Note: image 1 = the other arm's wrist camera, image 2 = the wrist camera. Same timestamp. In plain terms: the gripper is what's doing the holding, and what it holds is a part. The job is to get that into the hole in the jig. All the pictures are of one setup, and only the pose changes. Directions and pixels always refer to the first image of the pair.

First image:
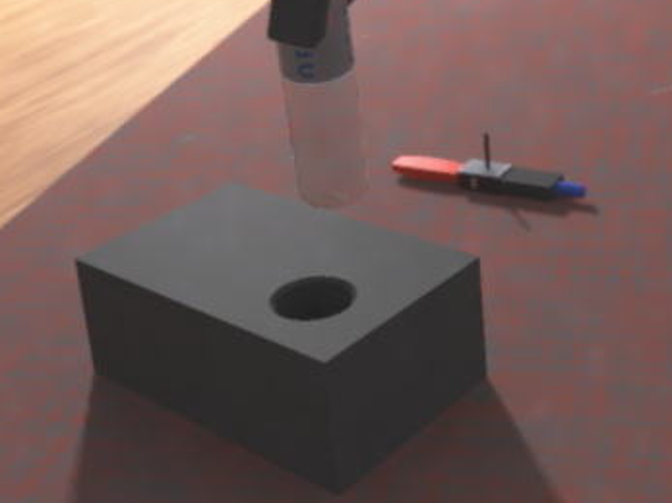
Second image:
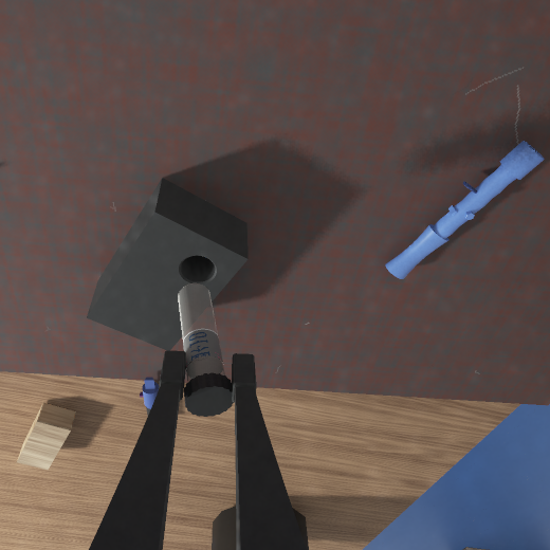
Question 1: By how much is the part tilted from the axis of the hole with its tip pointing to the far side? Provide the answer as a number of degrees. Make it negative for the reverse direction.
9.2

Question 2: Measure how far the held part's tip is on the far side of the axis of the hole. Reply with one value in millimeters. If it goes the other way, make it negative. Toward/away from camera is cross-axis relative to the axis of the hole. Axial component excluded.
-1.3

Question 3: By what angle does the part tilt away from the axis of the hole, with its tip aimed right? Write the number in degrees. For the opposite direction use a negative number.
1.8

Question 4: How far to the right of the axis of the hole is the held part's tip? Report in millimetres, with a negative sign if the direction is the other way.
5.6

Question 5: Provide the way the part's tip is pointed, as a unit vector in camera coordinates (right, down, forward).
[0.09, 0.89, 0.44]

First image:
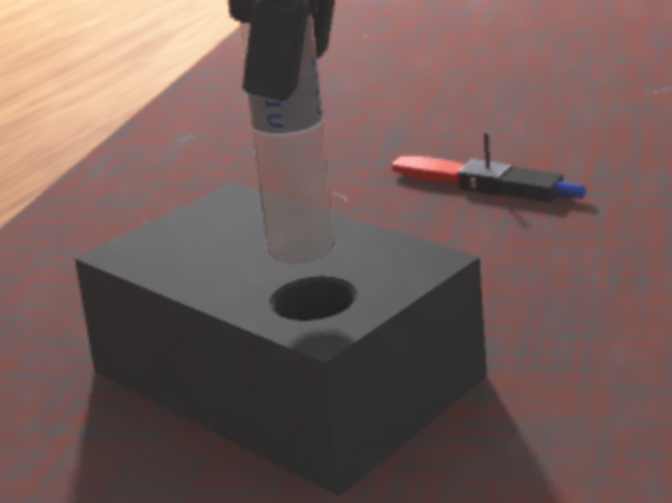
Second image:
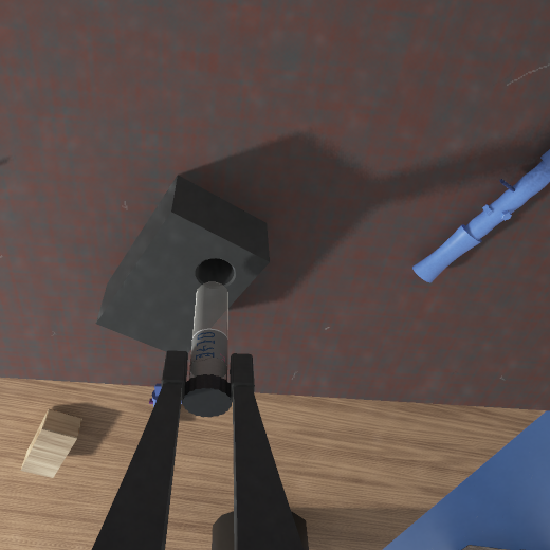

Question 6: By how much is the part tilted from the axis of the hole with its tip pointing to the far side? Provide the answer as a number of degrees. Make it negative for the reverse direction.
0.0

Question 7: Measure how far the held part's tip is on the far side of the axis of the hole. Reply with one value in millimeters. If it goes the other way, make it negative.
1.2

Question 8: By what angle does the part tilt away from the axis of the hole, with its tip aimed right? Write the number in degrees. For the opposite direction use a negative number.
0.0

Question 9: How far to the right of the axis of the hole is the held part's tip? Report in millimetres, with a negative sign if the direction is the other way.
-1.1

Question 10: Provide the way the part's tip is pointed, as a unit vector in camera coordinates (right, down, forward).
[0.08, 0.95, 0.29]

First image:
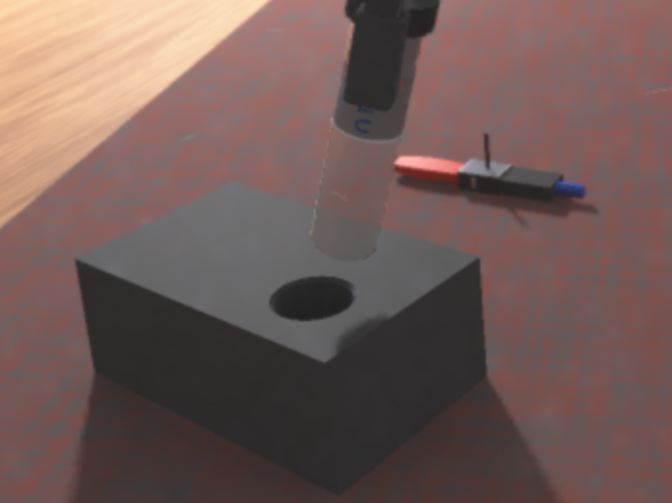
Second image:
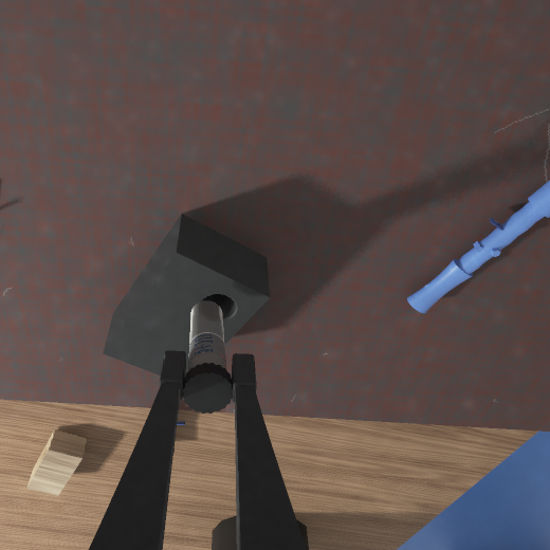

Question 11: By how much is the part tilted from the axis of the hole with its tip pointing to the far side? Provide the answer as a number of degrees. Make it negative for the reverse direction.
7.1

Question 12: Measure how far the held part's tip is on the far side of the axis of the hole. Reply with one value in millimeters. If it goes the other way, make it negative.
2.7

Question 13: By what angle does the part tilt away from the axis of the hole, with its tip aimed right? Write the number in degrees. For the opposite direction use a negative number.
-14.8

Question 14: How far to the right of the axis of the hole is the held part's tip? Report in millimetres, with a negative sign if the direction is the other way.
6.3

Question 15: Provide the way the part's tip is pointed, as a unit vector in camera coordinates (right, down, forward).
[-0.19, 0.91, 0.37]

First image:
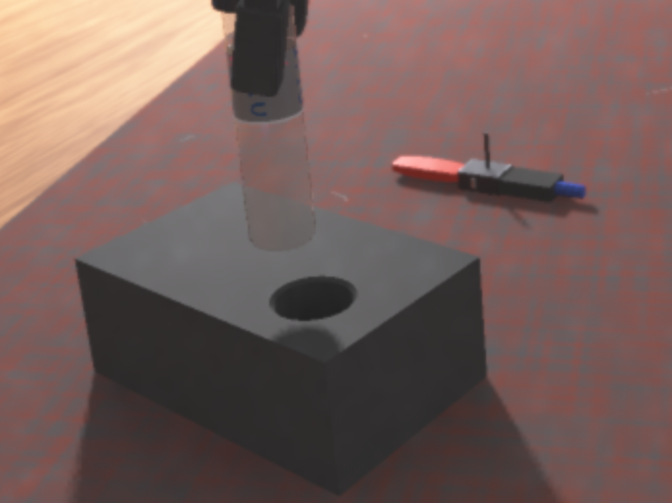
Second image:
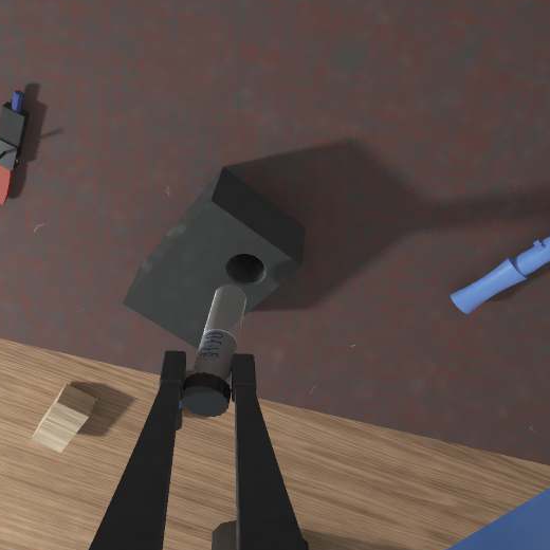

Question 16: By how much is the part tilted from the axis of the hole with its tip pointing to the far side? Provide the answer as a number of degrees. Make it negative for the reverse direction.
-0.5

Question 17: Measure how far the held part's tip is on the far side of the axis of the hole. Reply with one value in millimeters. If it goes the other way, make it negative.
5.1

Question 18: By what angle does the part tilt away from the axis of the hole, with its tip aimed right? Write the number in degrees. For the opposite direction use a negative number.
-0.2

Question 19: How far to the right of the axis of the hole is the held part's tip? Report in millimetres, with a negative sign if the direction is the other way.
-4.2

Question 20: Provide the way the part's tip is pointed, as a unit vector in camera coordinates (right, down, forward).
[0.08, 0.96, 0.28]

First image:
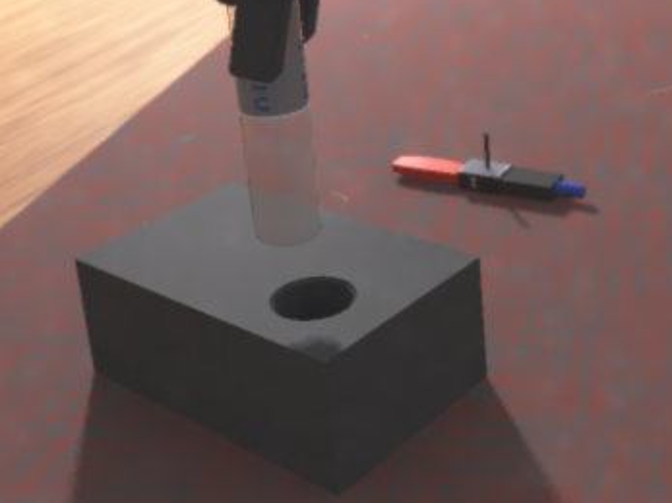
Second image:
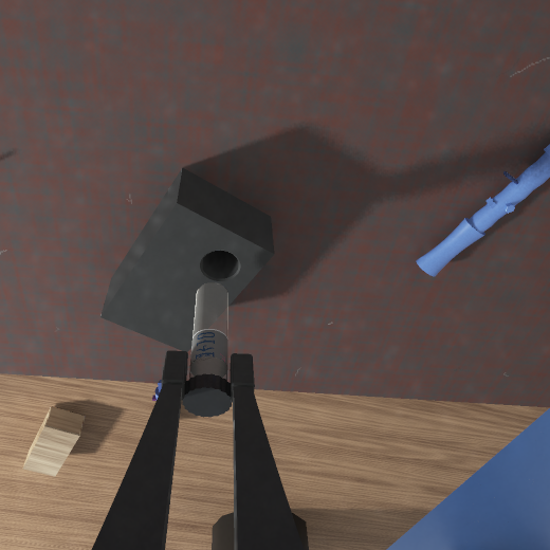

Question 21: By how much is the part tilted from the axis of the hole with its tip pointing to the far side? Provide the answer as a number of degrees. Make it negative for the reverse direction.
0.0

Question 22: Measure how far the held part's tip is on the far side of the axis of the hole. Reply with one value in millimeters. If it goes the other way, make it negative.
3.6

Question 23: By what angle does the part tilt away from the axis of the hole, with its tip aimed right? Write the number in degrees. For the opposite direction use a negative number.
0.0

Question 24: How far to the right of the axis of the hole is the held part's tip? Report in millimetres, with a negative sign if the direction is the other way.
-3.0

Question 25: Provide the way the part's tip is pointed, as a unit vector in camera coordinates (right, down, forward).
[0.08, 0.95, 0.29]
